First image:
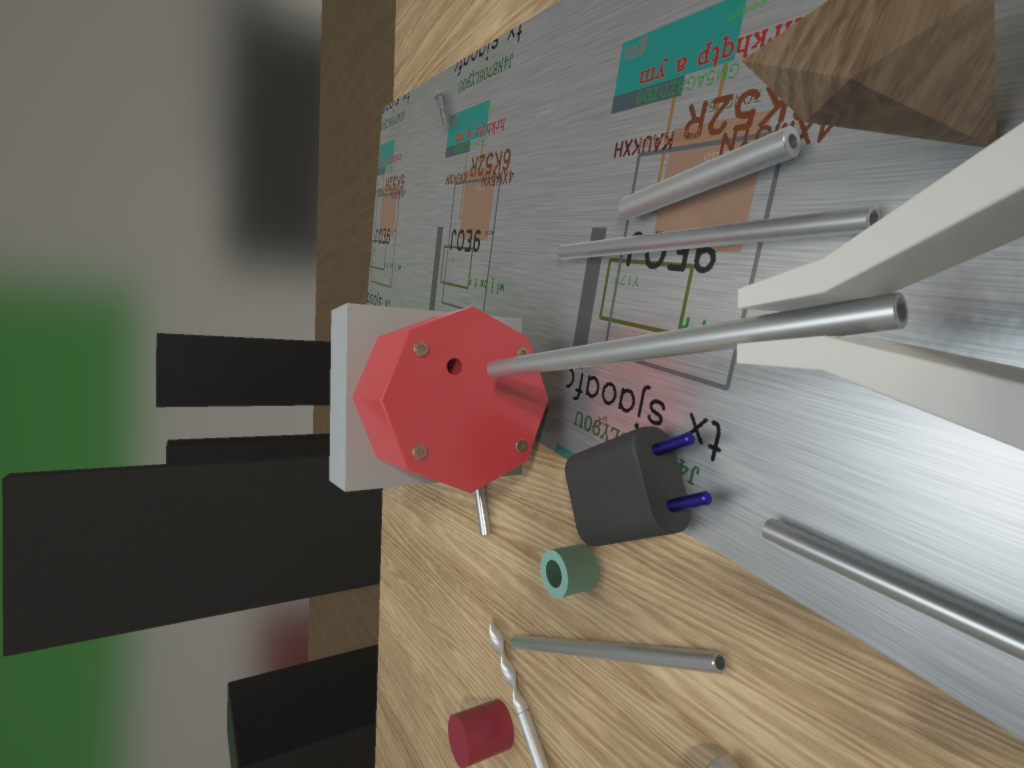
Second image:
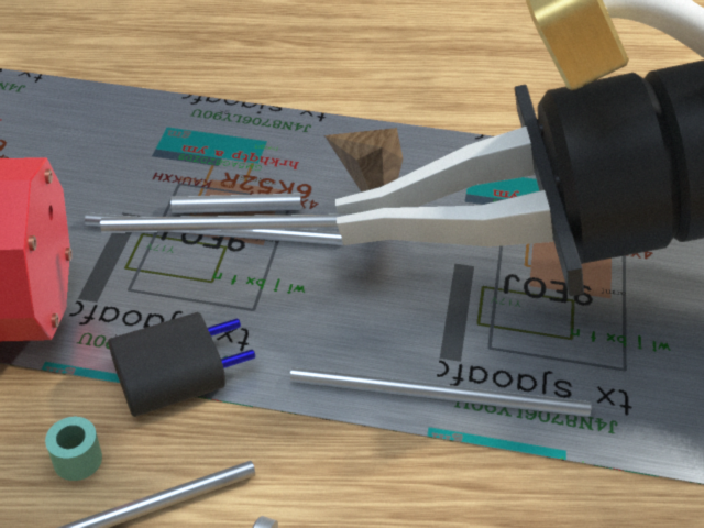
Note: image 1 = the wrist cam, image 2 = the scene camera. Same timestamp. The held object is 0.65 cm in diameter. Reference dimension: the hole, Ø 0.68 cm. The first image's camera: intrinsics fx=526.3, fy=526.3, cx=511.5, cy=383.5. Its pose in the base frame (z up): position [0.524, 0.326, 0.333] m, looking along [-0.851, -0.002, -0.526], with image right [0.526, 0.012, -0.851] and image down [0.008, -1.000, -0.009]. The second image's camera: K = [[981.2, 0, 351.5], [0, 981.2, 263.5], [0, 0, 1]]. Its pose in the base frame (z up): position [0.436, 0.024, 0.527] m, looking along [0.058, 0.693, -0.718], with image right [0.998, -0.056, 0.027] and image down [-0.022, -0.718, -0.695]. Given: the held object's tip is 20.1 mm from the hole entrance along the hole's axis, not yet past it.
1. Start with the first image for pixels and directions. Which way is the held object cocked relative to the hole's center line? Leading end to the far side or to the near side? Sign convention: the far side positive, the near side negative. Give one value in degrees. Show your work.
Leading end at [494, 369]
50 mm back along its center line: [588, 355]
If it were straight, that would be at [579, 366]
The difference has a component of 9.4 px to the far side
At about 2.67 px/mm, that's 9.4 / 2.67 = 3.5 mm
Its tail end leans asin(3.5 / 50) = 4° that way, so its leading end points to the near side
Answer: -4

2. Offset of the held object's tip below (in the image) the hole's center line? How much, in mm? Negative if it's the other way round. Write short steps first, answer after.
Leading end at [494, 369], hole at [454, 366]
Gap along the axis ≈ 20.1 mm
Pushed straight in, it lands at [469, 369]
Its miss has a component of 4.1 px toward the bottom of the picture
Scale that way ≈ 2.5 px/mm
Offset = 4.1 / 2.5 = 1.6 mm
Answer: 1.6

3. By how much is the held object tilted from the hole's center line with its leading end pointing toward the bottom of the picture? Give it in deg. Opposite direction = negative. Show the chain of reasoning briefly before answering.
Leading end at [494, 369]
50 mm back along its center line: [588, 355]
If it were straight, that would be at [579, 366]
The difference has a component of 10.6 px toward the top of the picture
At about 3.43 px/mm, that's 10.6 / 3.43 = 3.1 mm
Its tail end leans asin(3.1 / 50) = 4° that way, so its leading end points toward the bottom of the picture
Answer: 4

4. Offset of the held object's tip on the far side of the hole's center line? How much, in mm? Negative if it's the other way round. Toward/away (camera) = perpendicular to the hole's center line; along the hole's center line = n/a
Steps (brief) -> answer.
The first image: leading end at [494, 369], hole at [454, 366]
The second image: leading end at [101, 225], hole at [50, 212]
Let g be the gap along the axis, d the offset away from the first image's camera, and s the offset downward in the first image
s ≈ 1.6 mm
In the first image it looks 14.5 mm out along the axis: 0.43 g + 0.9 d - 0.01 s = 14.5
In the second image it looks 20.4 mm out along the axis: 0.97 g + 0.17 d - 0.16 s = 20.4
Solving: g = 20.2 mm, d = 6.5 mm
Answer: 6.5
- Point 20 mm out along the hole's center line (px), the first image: [478, 365]
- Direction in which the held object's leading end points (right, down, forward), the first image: [-0.58, 0.06, 0.81]
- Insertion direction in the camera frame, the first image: [-0.53, -0.01, 0.85]
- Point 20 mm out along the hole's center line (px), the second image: [99, 211]
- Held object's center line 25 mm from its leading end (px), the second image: [161, 224]
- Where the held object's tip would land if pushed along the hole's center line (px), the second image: [53, 226]
